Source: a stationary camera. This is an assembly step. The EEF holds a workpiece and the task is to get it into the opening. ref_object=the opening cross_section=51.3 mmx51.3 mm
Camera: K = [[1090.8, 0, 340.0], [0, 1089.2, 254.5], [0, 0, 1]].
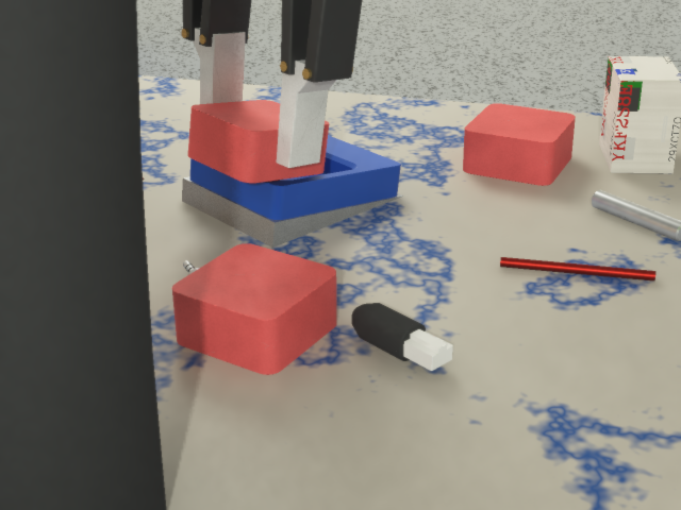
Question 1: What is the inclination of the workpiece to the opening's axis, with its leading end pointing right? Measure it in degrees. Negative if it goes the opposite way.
-1
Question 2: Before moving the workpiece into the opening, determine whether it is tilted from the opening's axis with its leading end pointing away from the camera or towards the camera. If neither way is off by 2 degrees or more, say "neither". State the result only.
neither
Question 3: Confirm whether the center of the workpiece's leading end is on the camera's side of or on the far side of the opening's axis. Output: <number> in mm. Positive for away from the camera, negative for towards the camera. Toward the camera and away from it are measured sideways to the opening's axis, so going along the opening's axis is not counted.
-22.5
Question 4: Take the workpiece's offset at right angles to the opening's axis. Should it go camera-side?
No.
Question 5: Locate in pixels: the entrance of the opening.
[287, 159]
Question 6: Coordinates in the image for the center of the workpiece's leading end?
[255, 163]
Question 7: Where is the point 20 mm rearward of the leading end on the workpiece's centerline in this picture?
[259, 123]
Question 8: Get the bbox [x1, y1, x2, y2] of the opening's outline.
[215, 140, 359, 180]
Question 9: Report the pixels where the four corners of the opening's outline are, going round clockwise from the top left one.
[215, 151], [293, 140], [359, 166], [280, 180]
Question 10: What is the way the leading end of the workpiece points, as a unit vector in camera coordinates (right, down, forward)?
[-0.12, 0.93, 0.34]
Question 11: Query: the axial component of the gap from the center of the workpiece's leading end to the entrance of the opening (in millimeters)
3.0 mm
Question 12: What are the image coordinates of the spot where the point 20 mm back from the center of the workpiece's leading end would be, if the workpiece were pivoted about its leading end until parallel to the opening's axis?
[258, 123]
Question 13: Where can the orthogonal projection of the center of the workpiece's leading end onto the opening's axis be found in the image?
[287, 153]
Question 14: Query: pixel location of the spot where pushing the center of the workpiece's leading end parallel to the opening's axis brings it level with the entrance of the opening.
[255, 169]
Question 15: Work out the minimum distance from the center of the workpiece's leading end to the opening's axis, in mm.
27.3 mm
